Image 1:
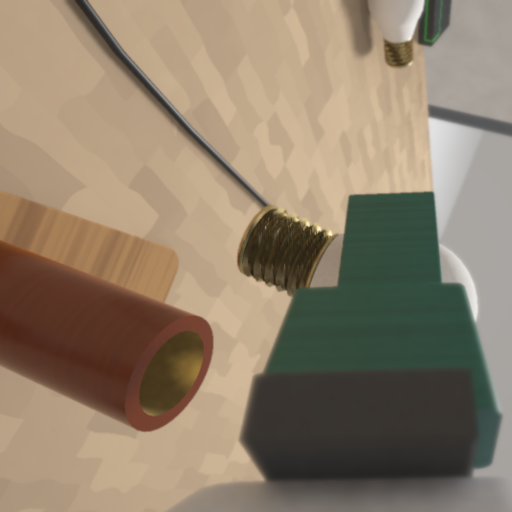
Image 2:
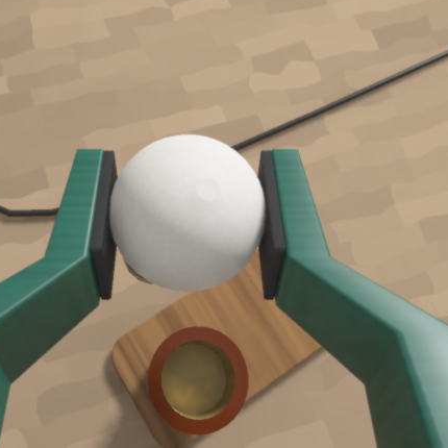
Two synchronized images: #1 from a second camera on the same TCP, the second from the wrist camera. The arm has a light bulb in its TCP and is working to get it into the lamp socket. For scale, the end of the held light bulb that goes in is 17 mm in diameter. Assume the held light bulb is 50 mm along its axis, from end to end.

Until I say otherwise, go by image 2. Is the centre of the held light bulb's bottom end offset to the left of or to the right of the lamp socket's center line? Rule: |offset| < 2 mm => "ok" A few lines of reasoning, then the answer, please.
Leading end at (154, 250), lamp socket at (198, 378)
Gap along the axis ≈ 2.8 mm
Pushed straight in, it lands at (154, 253)
Its miss has a component of 45.0 px left
Scale that way ≈ 4.09 px/mm
Offset = 45.0 / 4.09 = 11.0 mm
Final answer: left
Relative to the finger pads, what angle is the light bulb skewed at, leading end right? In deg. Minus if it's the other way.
-13
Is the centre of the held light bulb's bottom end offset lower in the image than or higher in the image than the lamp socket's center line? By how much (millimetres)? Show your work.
Leading end at (154, 250), lamp socket at (198, 378)
Gap along the axis ≈ 2.8 mm
Pushed straight in, it lands at (154, 253)
Its miss has a component of 125.3 px toward the top of the picture
Scale that way ≈ 4.21 px/mm
Offset = 125.3 / 4.21 = 29.8 mm
Final answer: 29.8 mm higher
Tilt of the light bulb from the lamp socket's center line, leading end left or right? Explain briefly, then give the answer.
Leading end at (154, 250)
50 mm back along its center line: (207, 188)
If it were straight, that would be at (157, 185)
The difference has a component of 50.4 px right
At about 6.06 px/mm, that's 50.4 / 6.06 = 8.3 mm
Its tail end leans asin(8.3 / 50) = 10° that way, so its leading end points left
Final answer: left
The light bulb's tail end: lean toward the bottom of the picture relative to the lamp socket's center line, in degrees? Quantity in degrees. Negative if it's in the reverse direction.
0
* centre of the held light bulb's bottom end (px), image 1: (257, 238)
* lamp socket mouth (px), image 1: (174, 372)
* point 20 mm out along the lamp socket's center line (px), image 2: (206, 379)
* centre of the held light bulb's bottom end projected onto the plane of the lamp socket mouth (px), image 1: (246, 235)
